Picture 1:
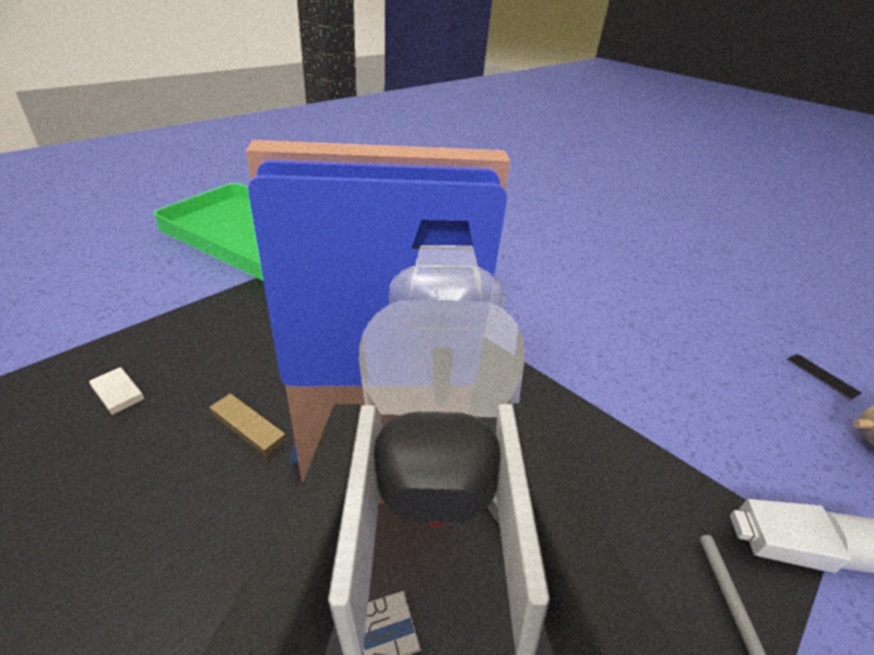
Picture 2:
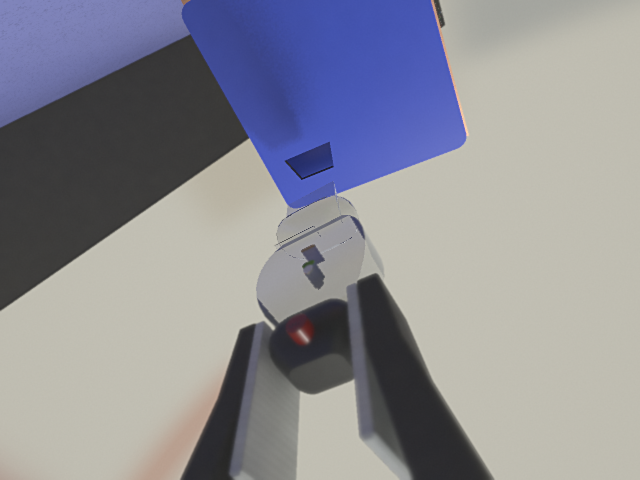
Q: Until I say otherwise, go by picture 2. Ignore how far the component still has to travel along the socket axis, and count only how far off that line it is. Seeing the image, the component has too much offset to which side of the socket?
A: The right
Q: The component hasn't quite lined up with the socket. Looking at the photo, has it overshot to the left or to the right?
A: It has overshot to the right.
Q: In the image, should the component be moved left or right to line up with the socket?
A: Left
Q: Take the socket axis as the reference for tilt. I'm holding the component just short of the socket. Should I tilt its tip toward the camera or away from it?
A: Toward the camera.
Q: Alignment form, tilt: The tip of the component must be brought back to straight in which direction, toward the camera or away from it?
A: The tip must be brought back 3° toward the camera.
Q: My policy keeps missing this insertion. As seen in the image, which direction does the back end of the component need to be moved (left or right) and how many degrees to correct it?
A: Left, 6 degrees
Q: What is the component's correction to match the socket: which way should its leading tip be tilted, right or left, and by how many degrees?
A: Right, 6 degrees
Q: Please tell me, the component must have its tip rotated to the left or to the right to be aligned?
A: To the right.
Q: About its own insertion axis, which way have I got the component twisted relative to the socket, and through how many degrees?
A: Counterclockwise, through 4 degrees.
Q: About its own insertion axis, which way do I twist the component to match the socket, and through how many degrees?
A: Clockwise, through 4 degrees.
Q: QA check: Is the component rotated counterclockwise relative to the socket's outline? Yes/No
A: Yes
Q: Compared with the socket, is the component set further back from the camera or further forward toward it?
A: Further back
